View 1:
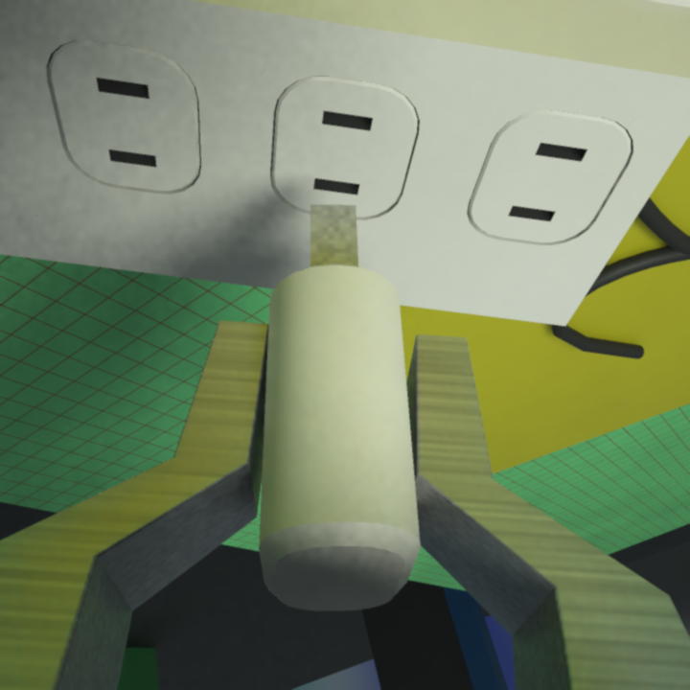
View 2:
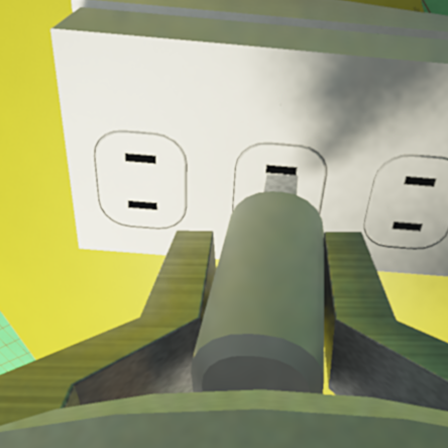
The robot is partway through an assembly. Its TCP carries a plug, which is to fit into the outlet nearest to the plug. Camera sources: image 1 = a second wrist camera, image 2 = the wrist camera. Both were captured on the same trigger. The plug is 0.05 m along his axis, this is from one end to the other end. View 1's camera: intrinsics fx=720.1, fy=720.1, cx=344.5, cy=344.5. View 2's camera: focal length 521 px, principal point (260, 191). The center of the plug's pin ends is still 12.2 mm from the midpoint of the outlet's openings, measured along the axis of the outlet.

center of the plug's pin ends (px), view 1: (331, 237)
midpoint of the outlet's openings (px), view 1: (341, 155)
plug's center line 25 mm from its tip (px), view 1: (334, 382)
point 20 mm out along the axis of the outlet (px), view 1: (333, 253)
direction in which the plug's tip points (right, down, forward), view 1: [-0.02, -0.82, 0.57]
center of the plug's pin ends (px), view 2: (281, 203)
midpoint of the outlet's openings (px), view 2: (278, 193)
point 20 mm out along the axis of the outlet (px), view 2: (279, 247)
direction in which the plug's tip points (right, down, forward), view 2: [0.10, -0.52, 0.85]
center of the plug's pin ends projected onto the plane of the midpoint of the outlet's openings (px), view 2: (281, 174)
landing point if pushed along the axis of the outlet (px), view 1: (336, 181)

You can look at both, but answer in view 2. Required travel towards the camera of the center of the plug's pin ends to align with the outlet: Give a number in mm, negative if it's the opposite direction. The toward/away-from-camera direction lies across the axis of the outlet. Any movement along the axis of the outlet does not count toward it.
-5.2

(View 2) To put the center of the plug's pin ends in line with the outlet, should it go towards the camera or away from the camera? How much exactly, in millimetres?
5.2 mm away

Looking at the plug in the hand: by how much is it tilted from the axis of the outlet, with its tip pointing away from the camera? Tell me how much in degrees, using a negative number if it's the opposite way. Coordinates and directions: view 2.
1

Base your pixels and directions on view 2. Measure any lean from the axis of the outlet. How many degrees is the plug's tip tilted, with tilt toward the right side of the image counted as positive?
5°

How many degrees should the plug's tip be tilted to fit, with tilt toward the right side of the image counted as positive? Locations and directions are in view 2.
-5°

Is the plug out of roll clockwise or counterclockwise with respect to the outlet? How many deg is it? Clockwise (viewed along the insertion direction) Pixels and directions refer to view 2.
5 deg counterclockwise

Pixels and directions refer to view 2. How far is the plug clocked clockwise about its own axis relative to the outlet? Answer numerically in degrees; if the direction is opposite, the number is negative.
-5

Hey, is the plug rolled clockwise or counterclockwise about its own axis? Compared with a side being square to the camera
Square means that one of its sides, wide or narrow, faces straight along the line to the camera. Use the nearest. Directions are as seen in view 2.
counterclockwise

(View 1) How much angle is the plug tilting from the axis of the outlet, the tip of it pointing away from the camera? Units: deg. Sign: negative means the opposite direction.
0
